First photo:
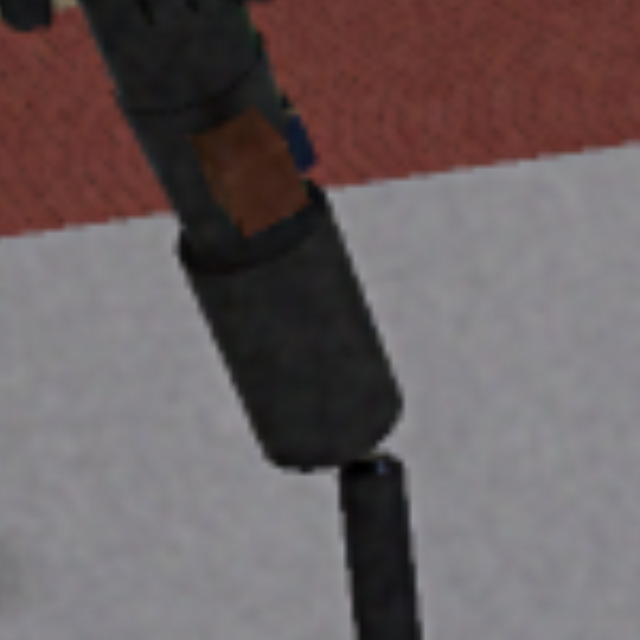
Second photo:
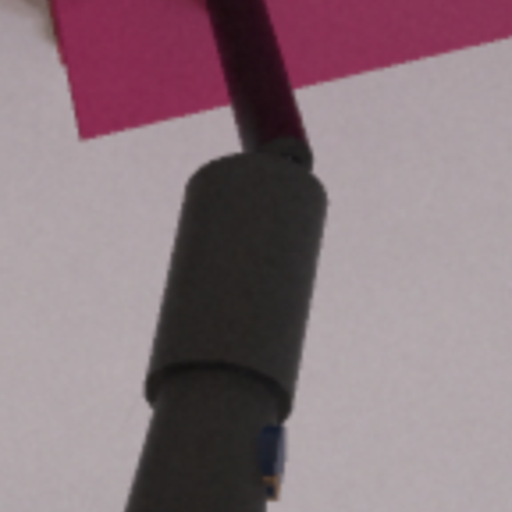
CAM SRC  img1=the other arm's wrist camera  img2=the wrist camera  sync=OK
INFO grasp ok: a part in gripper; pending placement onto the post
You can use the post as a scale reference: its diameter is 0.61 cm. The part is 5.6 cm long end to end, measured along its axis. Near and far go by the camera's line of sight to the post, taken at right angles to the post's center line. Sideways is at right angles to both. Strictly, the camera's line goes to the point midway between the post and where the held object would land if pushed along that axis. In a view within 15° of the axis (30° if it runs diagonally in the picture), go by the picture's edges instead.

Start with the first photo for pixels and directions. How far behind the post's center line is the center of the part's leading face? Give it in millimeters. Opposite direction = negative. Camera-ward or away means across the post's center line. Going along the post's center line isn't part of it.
-0.5
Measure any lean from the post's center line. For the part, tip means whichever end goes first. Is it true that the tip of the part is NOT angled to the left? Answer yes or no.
yes
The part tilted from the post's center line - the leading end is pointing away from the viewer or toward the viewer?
Away
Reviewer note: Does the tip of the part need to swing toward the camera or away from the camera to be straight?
The tip needs to swing 22.4° toward the camera.
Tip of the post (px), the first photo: x=369, y=455
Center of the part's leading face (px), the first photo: x=332, y=424
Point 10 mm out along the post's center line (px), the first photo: x=356, y=343
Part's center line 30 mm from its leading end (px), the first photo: x=214, y=132
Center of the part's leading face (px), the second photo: x=255, y=198
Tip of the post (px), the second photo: x=282, y=173
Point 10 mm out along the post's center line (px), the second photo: x=300, y=236
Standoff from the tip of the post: 3.3 mm
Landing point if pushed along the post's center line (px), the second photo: x=250, y=178
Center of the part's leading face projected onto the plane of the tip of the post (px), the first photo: x=336, y=461
